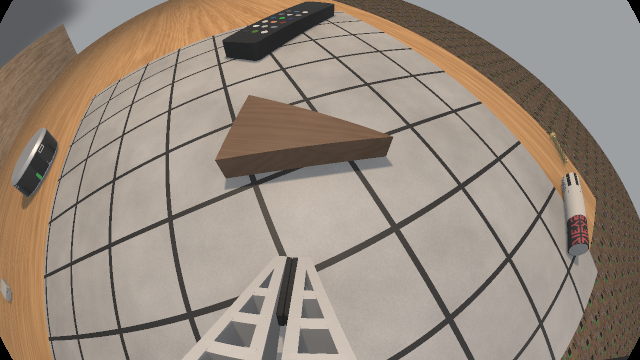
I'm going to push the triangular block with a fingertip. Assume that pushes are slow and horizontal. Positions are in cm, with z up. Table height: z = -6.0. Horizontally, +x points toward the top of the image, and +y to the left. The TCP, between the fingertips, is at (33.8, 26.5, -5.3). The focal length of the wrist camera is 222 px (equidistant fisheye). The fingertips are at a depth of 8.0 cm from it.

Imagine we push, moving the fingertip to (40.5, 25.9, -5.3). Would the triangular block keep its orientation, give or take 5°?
No.

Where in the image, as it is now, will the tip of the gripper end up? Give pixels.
(311, 133)

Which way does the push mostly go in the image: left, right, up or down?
up
